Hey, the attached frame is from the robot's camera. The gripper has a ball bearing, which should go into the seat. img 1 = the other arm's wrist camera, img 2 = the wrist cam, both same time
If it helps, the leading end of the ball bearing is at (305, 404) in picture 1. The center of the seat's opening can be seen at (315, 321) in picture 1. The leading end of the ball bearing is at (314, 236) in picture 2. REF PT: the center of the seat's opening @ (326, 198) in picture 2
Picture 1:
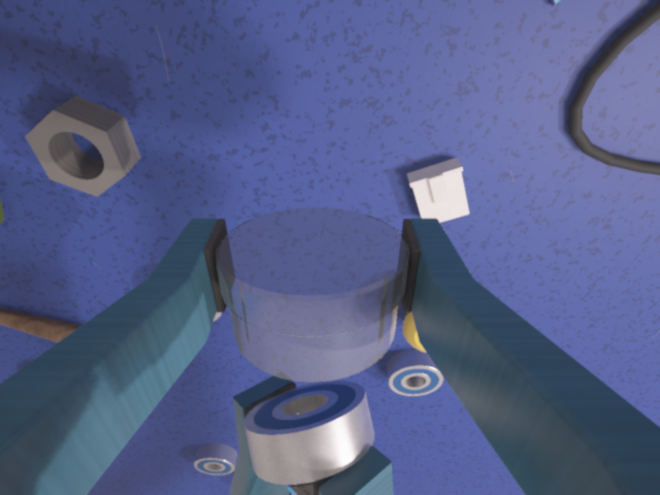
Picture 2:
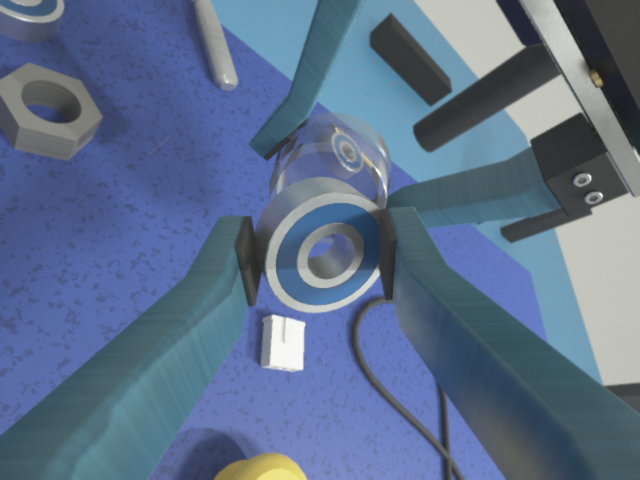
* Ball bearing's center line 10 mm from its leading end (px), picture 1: (312, 437)
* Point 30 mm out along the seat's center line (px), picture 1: (316, 399)
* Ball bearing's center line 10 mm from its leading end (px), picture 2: (327, 252)
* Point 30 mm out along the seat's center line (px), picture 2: (313, 252)
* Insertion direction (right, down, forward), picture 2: [0.14, -0.62, 0.77]
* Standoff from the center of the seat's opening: 28.1 mm
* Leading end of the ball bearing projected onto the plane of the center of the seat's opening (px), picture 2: (326, 187)
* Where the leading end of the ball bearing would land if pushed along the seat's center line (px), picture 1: (301, 329)
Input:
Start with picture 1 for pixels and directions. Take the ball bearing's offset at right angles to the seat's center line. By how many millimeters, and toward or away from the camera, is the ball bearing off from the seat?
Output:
3.0 mm toward the camera.
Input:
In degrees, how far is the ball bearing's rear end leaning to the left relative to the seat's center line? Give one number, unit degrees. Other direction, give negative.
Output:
-10.4
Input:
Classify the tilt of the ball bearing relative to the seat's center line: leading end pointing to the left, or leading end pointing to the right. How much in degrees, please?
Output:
10.4° left
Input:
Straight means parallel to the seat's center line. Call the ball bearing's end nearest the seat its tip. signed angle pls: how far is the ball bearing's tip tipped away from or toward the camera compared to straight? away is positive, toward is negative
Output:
+30.4°
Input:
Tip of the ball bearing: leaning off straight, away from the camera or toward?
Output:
Away
